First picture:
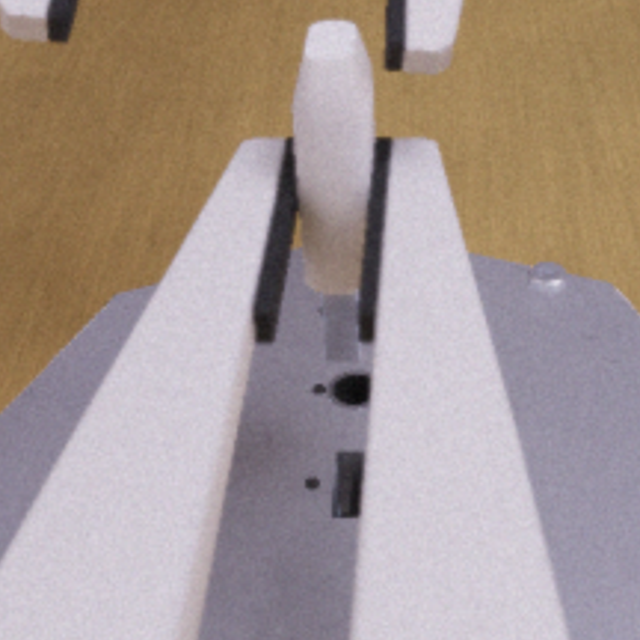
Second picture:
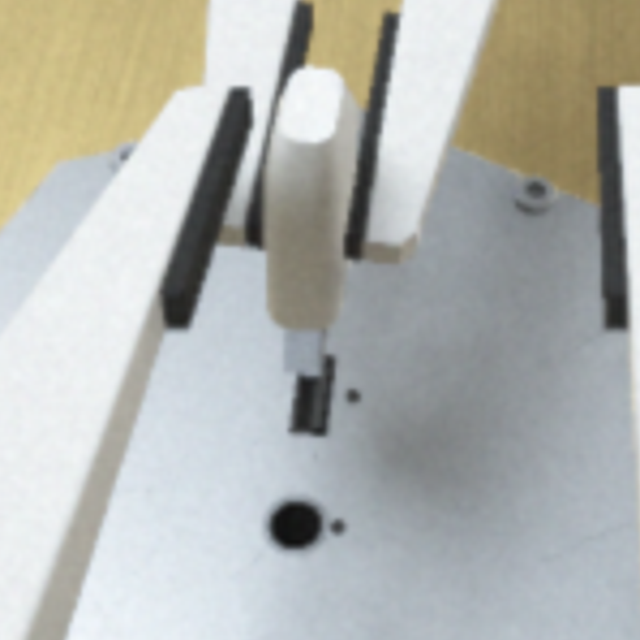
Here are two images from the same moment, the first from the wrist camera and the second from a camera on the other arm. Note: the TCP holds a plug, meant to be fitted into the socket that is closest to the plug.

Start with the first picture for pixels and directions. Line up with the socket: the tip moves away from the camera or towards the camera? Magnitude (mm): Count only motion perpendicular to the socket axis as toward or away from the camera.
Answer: 5.0 mm towards

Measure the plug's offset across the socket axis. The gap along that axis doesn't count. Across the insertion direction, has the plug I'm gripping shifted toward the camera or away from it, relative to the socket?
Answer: It has shifted away from the camera.

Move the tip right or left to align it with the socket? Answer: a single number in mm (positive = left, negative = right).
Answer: 0.3

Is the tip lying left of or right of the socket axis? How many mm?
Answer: 0.3 mm right

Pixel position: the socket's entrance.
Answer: [351, 483]

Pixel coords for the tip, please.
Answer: [346, 333]

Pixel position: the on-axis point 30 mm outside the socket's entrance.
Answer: [342, 306]

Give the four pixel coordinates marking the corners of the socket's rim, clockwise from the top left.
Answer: [334, 451], [371, 450], [370, 517], [330, 518]

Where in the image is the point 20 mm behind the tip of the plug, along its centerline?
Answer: [339, 204]

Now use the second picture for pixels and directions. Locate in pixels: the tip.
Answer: [310, 334]

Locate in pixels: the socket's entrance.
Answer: [313, 394]

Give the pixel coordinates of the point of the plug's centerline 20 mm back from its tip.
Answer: [311, 235]

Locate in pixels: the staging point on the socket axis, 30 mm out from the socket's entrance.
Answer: [314, 261]

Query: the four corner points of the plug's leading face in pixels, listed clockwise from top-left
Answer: [299, 292], [335, 296], [321, 377], [283, 373]

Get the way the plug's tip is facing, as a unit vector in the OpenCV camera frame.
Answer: [-0.12, 0.67, 0.74]

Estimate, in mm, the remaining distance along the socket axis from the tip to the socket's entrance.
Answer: 21.8 mm

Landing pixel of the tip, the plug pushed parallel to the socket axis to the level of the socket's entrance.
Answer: [309, 426]

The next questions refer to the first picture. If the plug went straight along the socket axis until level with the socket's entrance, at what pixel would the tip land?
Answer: [352, 457]
